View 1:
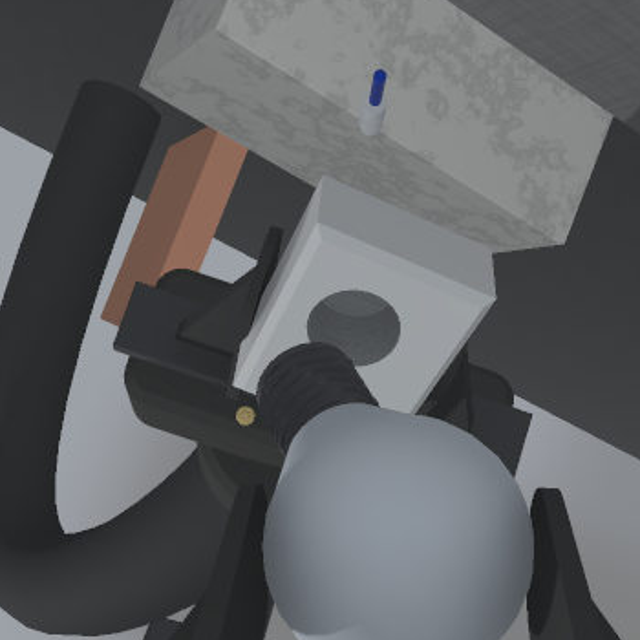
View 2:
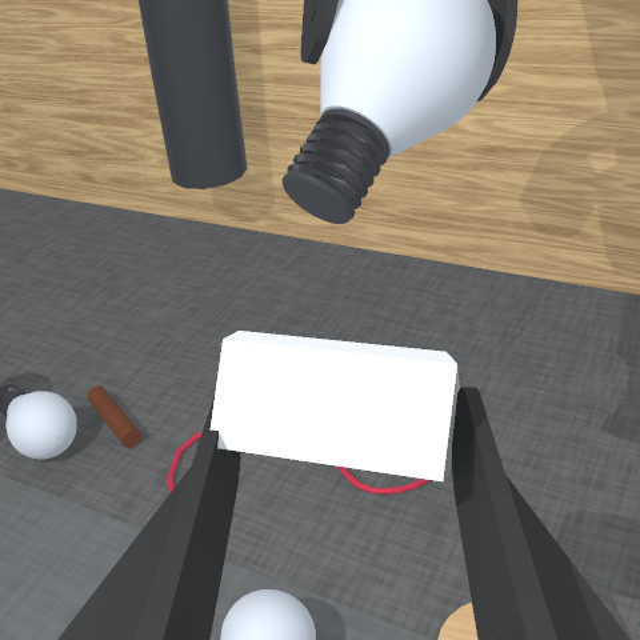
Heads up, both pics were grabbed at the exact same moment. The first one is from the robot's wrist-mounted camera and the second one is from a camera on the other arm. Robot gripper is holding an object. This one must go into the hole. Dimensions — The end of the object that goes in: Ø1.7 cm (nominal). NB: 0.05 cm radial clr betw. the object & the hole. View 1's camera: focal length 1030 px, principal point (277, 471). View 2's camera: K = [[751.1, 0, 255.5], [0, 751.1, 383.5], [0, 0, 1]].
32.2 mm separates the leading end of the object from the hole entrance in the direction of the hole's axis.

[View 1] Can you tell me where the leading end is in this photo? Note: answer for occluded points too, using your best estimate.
(303, 383)
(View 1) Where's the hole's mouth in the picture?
(353, 329)
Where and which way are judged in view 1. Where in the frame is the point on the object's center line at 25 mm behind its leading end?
(360, 483)
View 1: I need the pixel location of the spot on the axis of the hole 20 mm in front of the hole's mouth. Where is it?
(348, 396)
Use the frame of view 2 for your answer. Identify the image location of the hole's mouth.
(344, 357)
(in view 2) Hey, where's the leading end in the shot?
(315, 201)
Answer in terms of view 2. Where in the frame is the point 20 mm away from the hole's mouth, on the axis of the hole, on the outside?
(357, 252)
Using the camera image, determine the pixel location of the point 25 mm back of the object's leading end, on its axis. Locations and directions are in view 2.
(375, 103)
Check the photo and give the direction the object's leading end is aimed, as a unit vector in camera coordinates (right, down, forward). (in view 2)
[-0.51, 0.85, -0.13]
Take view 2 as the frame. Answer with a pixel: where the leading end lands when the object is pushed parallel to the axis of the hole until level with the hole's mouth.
(294, 356)
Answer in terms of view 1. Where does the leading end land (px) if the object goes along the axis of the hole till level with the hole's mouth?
(316, 272)
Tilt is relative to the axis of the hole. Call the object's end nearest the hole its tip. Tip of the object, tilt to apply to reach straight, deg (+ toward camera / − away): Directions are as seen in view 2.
-7°
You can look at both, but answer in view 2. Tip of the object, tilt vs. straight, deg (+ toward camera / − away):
7°
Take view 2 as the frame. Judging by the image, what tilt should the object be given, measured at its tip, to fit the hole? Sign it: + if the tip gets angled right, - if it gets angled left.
23°
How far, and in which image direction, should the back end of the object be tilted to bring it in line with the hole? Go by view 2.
23° to the left
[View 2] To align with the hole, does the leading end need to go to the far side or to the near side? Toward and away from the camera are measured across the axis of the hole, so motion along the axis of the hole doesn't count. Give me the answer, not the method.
Near side
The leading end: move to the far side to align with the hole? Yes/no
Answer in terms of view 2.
No
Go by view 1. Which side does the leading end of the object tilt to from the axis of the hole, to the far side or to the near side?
Far side
